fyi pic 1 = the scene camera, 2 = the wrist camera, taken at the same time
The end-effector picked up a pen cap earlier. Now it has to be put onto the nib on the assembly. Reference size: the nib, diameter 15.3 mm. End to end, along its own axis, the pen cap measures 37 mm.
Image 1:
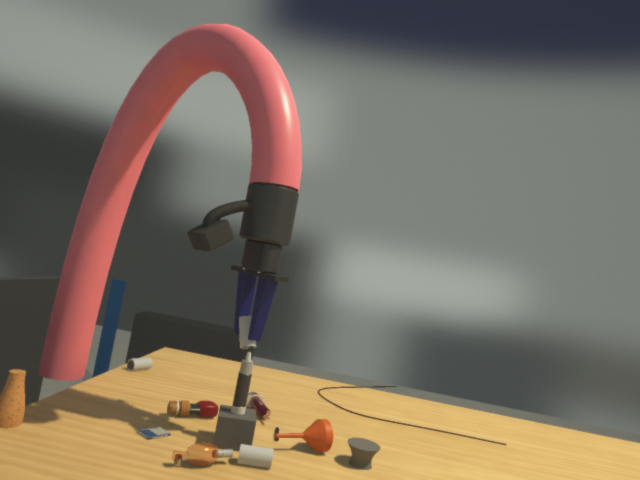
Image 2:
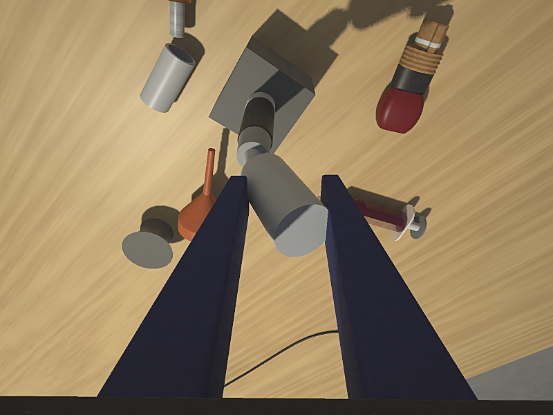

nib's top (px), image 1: (249, 352)
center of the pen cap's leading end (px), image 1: (248, 347)
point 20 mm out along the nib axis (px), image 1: (252, 336)
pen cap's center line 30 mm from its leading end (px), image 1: (247, 323)
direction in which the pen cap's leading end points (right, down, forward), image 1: [0.09, 0.94, -0.32]
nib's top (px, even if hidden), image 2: (250, 167)
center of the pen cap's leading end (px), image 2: (263, 176)
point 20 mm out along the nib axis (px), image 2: (246, 195)
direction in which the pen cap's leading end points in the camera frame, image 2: [-0.37, -0.53, 0.76]
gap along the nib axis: 5 mm
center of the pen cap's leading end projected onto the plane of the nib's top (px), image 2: (264, 169)
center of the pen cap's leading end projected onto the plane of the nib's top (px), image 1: (247, 351)
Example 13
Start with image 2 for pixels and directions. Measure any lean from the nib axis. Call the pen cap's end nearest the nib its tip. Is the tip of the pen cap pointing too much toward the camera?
No
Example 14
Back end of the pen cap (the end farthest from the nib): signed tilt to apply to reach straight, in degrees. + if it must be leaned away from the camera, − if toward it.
4°
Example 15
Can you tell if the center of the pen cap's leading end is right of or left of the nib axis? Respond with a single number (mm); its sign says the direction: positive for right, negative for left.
6
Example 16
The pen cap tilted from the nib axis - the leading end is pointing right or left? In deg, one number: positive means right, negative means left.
-22
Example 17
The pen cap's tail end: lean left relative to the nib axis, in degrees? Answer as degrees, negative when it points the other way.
-22
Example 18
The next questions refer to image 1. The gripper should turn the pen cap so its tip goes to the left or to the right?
So the tip goes to the left.
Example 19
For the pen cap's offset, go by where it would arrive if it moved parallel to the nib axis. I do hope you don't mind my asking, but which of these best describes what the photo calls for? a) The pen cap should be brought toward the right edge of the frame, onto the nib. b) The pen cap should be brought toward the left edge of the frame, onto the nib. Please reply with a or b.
a
